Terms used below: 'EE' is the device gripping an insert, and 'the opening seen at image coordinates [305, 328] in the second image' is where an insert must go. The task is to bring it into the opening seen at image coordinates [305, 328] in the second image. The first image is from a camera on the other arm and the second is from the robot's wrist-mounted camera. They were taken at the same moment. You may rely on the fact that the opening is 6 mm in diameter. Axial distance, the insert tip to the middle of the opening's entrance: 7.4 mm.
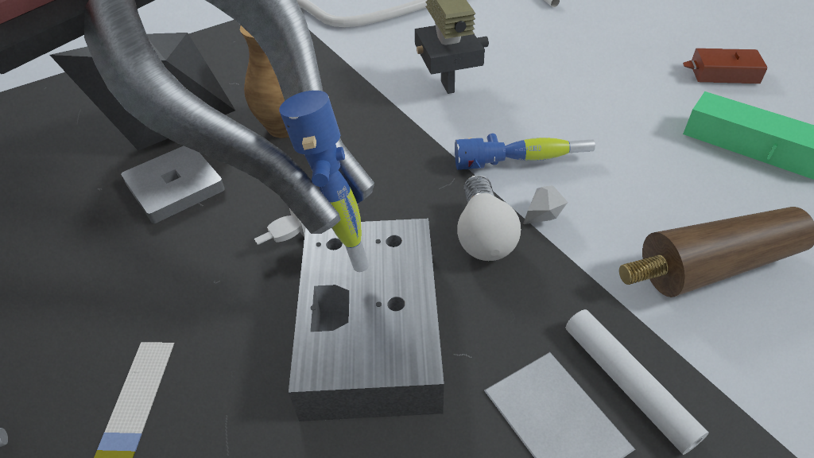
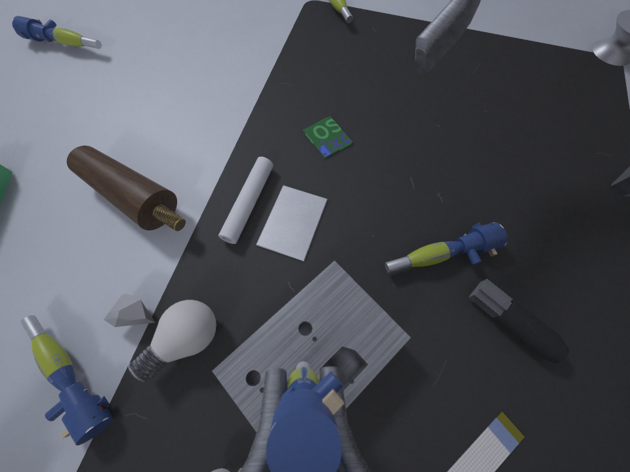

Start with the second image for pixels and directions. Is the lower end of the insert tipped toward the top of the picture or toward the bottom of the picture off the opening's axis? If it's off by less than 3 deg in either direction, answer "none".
up
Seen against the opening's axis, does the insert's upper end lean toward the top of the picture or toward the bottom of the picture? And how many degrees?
down, 10.9 deg
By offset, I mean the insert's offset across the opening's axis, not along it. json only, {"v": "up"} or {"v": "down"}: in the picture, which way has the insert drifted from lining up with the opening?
{"v": "down"}
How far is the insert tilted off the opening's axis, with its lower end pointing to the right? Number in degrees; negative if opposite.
-2.0
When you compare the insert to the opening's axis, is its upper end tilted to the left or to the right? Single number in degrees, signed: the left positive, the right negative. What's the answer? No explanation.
-2.0
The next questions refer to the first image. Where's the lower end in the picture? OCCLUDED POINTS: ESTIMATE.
(361,266)
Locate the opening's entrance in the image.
(396,303)
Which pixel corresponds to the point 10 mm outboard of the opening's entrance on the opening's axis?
(394,286)
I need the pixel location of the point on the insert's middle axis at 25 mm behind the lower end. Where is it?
(342,212)
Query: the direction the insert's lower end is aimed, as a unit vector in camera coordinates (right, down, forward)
[0.20, 0.74, 0.64]
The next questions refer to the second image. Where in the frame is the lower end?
(303,368)
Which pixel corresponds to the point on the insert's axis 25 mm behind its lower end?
(303,386)
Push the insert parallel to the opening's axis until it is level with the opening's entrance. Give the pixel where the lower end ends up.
(303,368)
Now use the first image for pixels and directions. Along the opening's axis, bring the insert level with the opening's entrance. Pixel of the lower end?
(363,279)
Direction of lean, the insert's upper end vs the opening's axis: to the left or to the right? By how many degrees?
left, 8.9 deg
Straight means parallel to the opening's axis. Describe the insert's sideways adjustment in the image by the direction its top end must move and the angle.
Right, 8.9°
